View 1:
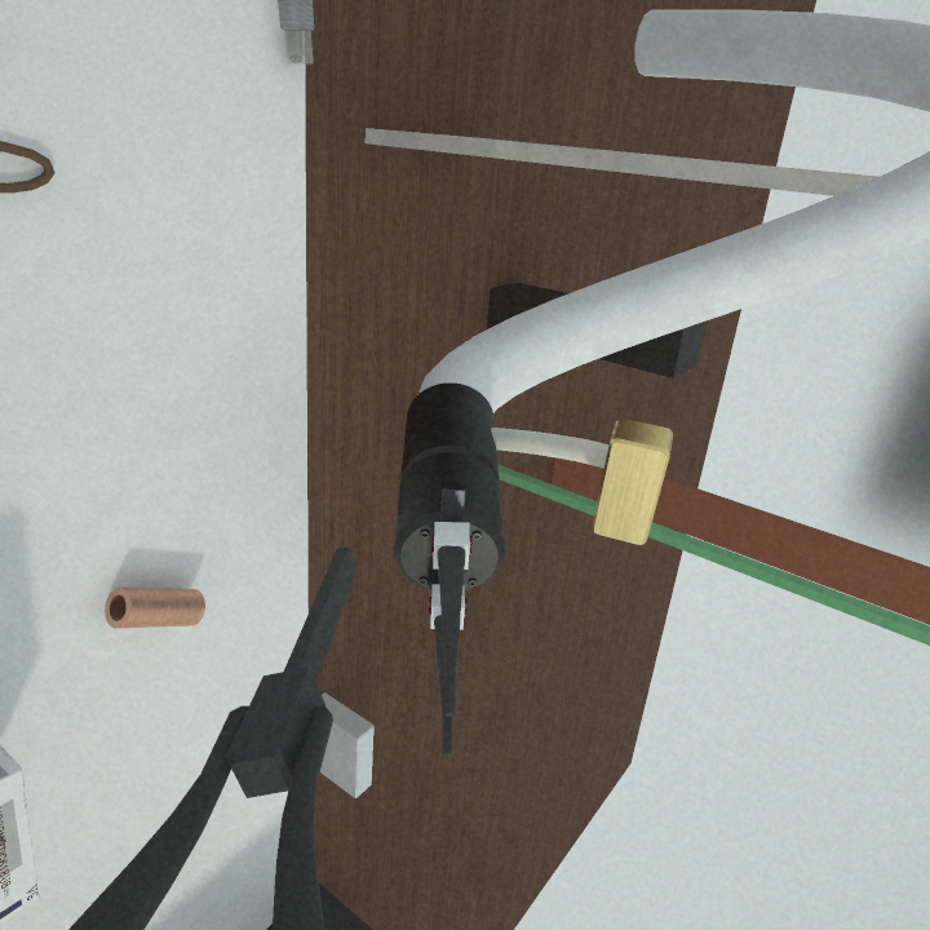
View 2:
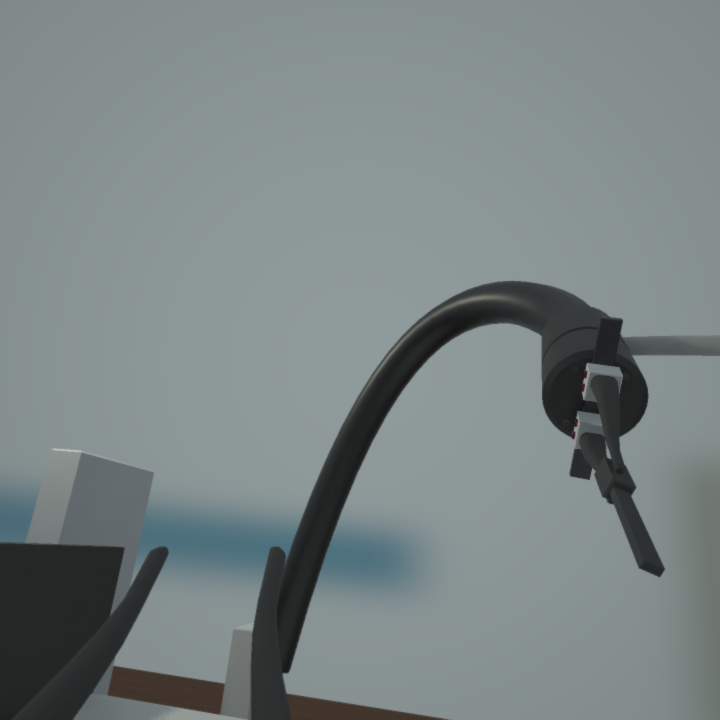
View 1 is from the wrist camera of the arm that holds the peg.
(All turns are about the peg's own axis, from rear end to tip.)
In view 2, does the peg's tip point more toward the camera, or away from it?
toward
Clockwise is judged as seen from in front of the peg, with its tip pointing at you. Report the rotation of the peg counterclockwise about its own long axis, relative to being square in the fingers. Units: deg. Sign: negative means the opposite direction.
-16
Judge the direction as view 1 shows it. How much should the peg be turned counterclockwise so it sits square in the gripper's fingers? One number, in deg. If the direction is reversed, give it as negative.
-16
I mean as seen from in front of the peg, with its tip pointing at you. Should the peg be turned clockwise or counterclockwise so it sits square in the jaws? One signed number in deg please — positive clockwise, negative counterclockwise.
-16
